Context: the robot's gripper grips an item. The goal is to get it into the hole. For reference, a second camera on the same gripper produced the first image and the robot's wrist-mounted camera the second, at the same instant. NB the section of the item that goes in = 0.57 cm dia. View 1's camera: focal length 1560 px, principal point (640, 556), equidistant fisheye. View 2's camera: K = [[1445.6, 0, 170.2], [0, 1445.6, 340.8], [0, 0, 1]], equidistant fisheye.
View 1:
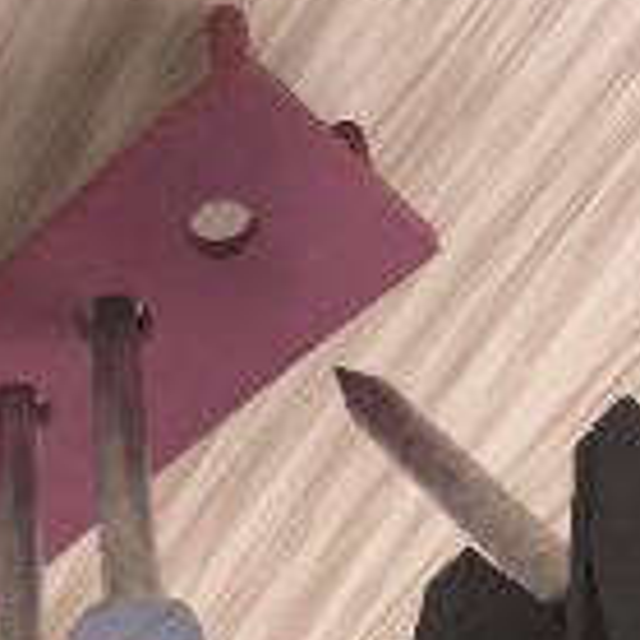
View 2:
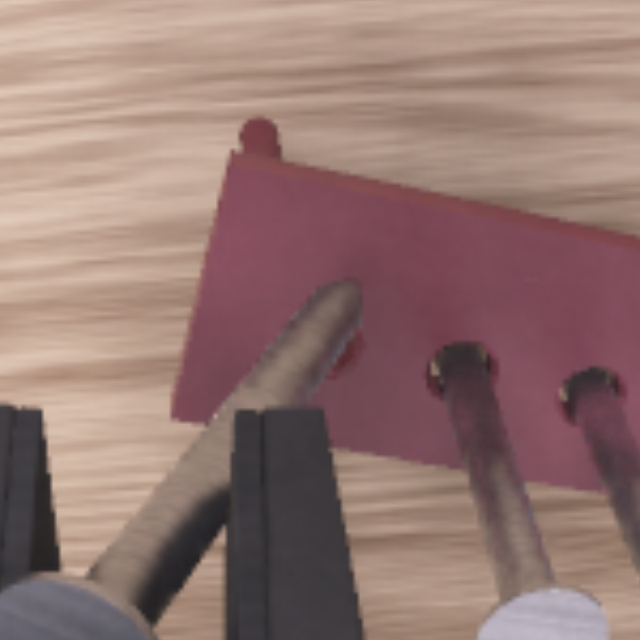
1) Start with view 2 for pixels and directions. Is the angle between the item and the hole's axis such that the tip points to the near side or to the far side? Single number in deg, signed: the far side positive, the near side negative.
12

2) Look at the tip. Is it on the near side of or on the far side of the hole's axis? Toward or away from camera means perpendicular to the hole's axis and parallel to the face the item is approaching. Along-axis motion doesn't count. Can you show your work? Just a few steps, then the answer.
View 2: tip at (355, 282), hole at (325, 347)
View 1: tip at (337, 369), hole at (221, 233)
Let g be the gap along the axis, d the offset away from view 2's camera, and s the offset to the right in view 2
s ≈ 4.6 mm
In view 2 it looks -6.2 mm out along the axis: 0.51 g + 0.86 d - 0.02 s = -6.2
In view 1 it looks 16.4 mm out along the axis: 0.57 g - 0.41 d + 0.72 s = 16.4
Solving: g = 12.5 mm, d = -14.5 mm
Final answer: Near side

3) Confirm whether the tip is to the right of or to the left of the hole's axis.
Right

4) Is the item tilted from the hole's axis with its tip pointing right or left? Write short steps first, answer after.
Tip at (355, 282)
50 mm back along its center line: (196, 499)
If it were straight, that would be at (420, 591)
The difference has a component of 203.4 px left
At about 13.44 px/mm, that's 203.4 / 13.44 = 15.1 mm
Its tail end leans asin(15.1 / 50) = 18° that way, so its tip points right
Final answer: Right
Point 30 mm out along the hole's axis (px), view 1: (247, 411)
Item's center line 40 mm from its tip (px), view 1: (530, 553)
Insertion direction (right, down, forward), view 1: [-0.28, -0.71, 0.64]
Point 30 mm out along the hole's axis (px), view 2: (349, 498)
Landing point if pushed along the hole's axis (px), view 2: (344, 230)
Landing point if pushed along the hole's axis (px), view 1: (321, 299)

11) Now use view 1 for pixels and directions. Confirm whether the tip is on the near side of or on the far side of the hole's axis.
Far side

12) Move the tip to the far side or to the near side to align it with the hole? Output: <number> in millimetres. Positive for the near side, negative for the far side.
11.7

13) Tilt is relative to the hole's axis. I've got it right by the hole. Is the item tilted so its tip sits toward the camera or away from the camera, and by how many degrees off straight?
Tip away from the camera, 9°

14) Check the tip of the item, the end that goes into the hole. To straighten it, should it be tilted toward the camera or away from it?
Toward the camera
